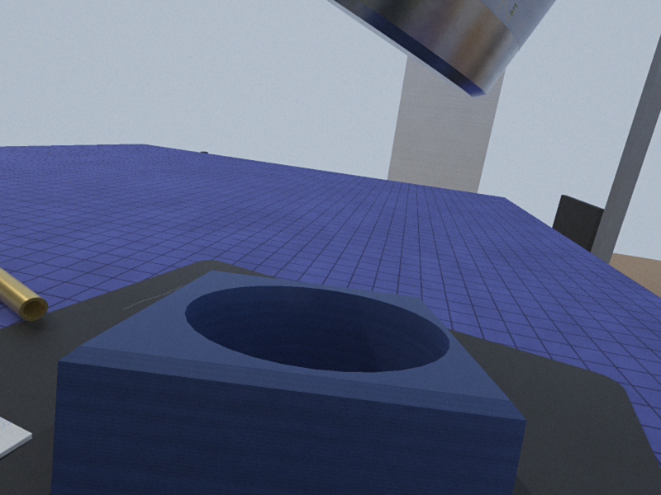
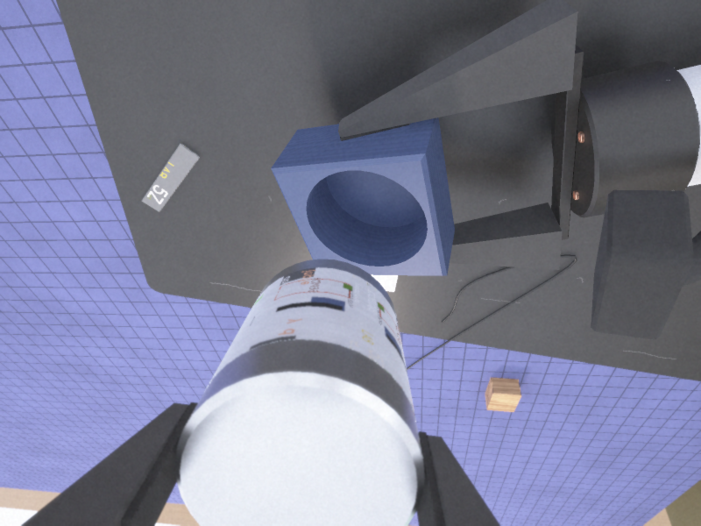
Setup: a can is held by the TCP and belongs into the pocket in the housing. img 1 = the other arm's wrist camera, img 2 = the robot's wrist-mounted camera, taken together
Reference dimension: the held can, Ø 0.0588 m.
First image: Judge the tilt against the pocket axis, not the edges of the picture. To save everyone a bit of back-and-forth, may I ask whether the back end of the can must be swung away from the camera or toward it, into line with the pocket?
Away
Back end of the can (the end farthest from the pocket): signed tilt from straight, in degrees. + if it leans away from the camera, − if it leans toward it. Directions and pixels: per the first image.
-21°
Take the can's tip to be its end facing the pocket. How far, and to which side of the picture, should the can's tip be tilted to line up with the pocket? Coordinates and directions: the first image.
24° to the right
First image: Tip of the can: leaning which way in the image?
Left
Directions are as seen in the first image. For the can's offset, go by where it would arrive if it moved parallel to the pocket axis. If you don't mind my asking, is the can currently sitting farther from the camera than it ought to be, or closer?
closer
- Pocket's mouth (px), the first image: (319, 316)
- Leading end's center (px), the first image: (374, 31)
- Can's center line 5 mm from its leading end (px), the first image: (387, 10)
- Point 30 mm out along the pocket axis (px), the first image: (334, 200)
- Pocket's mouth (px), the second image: (365, 223)
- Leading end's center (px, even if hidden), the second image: (325, 325)
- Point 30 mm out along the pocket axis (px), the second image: (349, 263)
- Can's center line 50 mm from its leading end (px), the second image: (312, 401)
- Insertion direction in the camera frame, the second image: [0.27, -0.71, 0.65]
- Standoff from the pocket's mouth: 70 mm
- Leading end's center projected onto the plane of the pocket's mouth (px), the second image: (366, 216)
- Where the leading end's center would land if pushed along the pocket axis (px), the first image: (335, 321)
